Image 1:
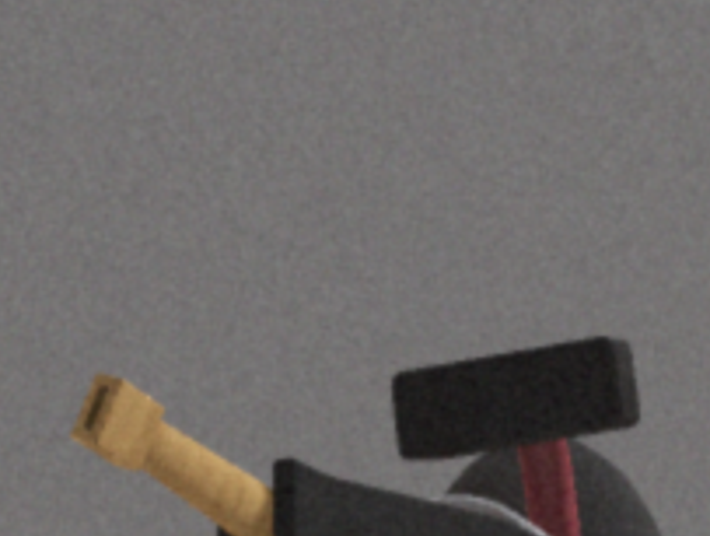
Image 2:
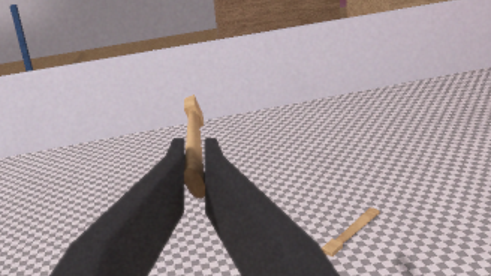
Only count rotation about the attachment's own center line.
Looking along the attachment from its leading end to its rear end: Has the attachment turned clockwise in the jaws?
Yes
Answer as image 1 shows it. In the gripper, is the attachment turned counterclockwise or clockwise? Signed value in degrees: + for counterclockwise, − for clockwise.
-23.4
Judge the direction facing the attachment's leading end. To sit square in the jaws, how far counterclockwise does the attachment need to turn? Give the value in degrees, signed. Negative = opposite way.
+23.4
